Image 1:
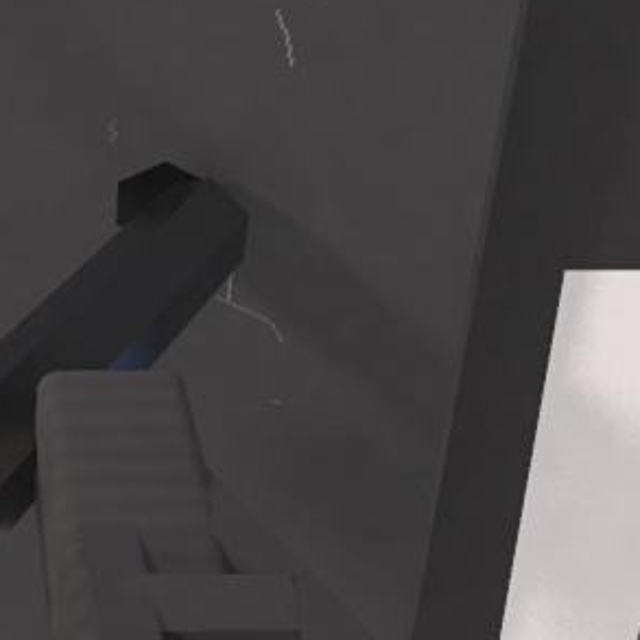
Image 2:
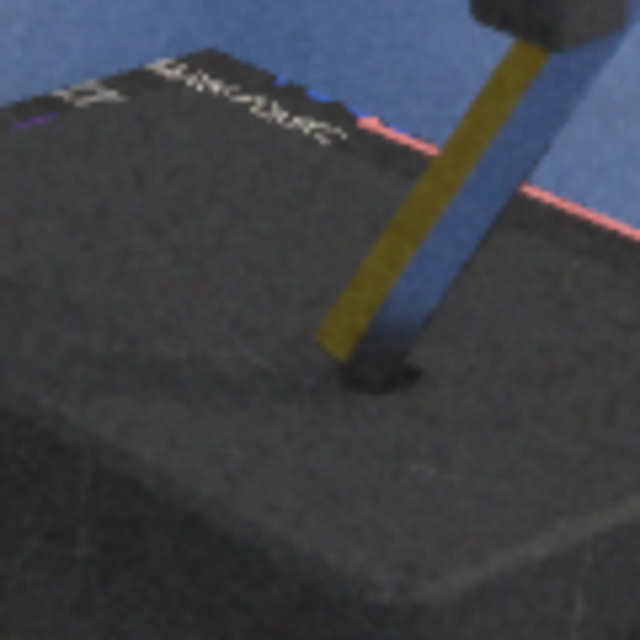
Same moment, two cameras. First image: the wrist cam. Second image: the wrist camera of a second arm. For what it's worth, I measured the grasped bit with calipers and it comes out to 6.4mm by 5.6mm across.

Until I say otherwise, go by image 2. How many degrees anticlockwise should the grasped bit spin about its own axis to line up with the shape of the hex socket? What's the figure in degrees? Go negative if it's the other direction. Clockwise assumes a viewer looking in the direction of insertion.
+1.2

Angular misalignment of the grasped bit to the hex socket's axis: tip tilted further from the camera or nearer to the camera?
nearer

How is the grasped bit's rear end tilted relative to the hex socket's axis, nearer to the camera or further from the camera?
further

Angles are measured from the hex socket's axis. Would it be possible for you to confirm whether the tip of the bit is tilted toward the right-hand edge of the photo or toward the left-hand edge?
It is tilted toward the left-hand edge.

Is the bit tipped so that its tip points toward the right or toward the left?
Its tip points toward the left.

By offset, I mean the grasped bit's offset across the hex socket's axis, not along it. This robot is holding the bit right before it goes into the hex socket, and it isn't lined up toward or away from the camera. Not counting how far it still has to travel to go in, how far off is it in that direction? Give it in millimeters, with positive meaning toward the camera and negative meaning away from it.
+1.9 mm

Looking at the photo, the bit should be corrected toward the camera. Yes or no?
No

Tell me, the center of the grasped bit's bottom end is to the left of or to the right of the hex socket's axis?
left

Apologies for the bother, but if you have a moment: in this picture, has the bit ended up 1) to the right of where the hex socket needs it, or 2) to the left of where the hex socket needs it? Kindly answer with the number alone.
2
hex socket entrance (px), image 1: (163, 204)
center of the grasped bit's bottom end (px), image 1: (207, 220)
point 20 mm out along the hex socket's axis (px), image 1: (208, 452)
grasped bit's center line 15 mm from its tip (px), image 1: (110, 319)
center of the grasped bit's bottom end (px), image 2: (348, 363)
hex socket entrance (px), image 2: (375, 374)
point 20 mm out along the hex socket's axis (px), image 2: (389, 97)
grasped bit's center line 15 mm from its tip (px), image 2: (474, 179)
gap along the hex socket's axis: 1.7 mm
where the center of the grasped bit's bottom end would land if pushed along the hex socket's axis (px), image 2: (347, 385)
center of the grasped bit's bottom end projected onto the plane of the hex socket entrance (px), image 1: (203, 203)

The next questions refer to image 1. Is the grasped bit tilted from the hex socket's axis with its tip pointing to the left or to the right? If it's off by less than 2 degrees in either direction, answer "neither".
right

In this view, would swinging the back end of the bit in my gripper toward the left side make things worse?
Yes
